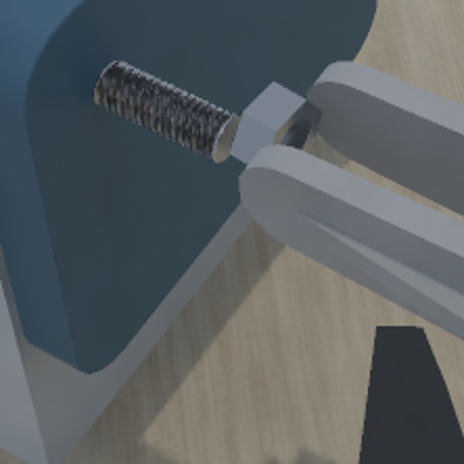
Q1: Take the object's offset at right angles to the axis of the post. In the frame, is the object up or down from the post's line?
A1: It's up from the line in the frame.
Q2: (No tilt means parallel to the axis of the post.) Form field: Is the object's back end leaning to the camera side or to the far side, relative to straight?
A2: The back end leans 3° to the camera side.
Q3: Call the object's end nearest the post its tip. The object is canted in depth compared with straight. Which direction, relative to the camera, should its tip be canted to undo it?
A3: Toward the camera
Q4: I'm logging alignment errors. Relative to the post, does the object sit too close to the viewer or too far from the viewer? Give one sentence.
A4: It sits too far from the viewer.
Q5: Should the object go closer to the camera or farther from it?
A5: Closer
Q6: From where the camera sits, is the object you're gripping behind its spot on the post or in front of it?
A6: Behind
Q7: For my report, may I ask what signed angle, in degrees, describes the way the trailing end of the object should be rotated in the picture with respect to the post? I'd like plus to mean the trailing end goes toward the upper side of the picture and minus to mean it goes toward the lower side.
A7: +4°
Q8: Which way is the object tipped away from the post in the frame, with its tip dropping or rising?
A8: rising
